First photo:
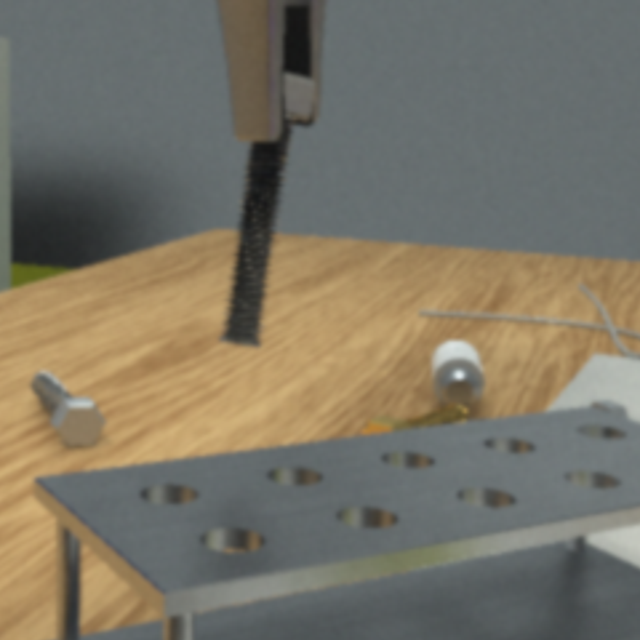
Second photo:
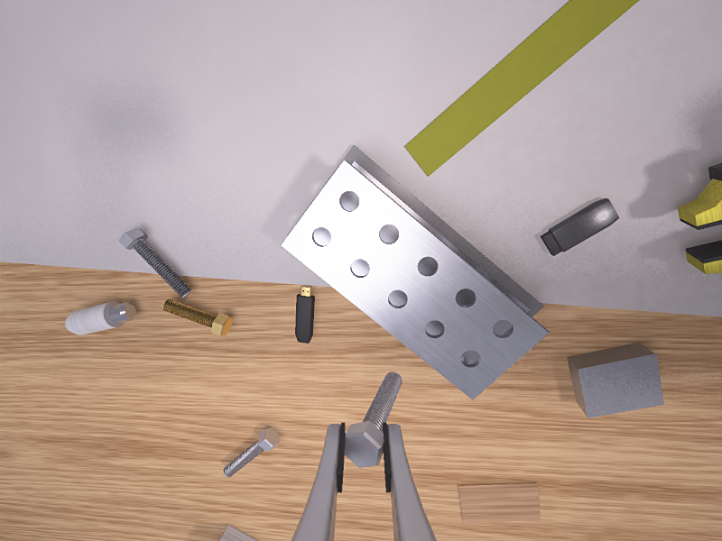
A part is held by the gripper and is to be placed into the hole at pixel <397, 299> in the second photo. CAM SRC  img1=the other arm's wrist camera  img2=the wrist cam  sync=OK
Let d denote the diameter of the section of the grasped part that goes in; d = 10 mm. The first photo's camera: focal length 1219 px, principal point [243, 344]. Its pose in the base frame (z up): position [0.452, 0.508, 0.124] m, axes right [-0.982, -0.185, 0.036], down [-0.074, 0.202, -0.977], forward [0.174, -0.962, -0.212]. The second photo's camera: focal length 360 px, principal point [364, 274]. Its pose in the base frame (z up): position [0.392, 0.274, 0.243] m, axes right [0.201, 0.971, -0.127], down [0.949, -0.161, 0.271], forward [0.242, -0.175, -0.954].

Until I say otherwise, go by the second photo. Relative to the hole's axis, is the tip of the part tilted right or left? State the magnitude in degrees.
right, 10°
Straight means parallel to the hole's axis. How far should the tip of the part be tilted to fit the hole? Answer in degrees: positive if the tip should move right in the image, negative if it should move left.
-10°
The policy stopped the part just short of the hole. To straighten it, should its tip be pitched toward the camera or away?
Its tip should be pitched toward the camera.
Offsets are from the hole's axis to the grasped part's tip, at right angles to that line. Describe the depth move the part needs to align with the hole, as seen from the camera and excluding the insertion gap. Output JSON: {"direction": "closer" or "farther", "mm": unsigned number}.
{"direction": "closer", "mm": 39.9}
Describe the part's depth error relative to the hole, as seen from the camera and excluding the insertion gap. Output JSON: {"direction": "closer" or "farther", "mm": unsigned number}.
{"direction": "farther", "mm": 39.9}
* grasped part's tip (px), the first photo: [240, 344]
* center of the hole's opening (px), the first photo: [407, 460]
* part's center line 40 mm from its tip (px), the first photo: [266, 165]
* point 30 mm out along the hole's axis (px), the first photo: [417, 323]
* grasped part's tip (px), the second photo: [393, 379]
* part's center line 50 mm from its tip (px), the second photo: [367, 436]
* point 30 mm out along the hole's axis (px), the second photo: [395, 319]
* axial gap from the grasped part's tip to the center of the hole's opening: 20.8 mm
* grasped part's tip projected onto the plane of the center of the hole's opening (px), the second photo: [395, 360]
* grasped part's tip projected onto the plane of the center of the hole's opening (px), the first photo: [236, 433]
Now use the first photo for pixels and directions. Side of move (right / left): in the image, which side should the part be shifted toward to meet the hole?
Right
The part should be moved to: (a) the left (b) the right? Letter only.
b
